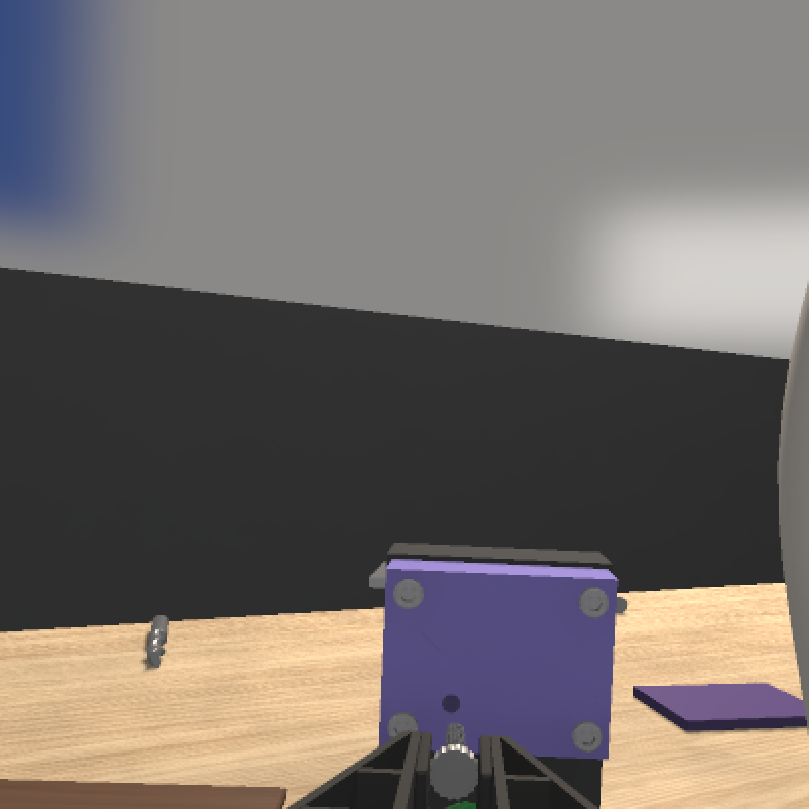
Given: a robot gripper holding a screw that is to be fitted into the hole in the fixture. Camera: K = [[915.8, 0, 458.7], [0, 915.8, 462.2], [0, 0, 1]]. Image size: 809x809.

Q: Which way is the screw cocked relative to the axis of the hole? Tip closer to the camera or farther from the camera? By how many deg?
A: 0.1 degrees farther
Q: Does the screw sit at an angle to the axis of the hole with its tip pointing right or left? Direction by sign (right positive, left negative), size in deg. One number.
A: -0.2
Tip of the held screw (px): (455, 731)
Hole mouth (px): (451, 703)
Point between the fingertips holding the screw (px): (454, 770)
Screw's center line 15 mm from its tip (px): (454, 756)
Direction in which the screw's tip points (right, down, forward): [0.01, -0.03, 1.00]
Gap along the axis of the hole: 18.2 mm
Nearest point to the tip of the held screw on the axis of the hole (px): (449, 728)
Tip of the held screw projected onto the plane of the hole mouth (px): (456, 706)
